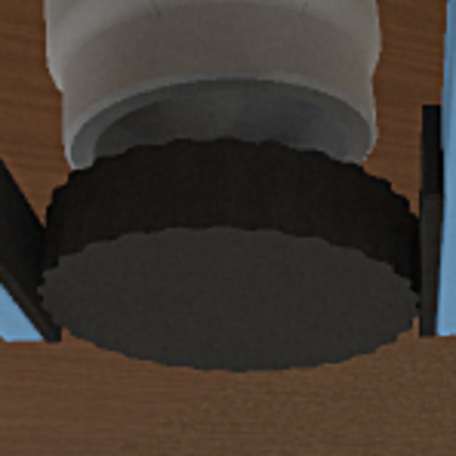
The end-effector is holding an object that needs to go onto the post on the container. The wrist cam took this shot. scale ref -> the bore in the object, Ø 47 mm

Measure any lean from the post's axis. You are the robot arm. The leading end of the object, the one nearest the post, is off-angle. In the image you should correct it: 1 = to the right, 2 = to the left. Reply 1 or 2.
2
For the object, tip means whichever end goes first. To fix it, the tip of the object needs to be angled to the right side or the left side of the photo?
It needs to be angled to the left side.
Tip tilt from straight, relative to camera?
4° away from the camera.
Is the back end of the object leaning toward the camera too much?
Yes
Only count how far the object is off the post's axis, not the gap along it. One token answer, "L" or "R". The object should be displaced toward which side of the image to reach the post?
L
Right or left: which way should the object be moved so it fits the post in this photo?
left
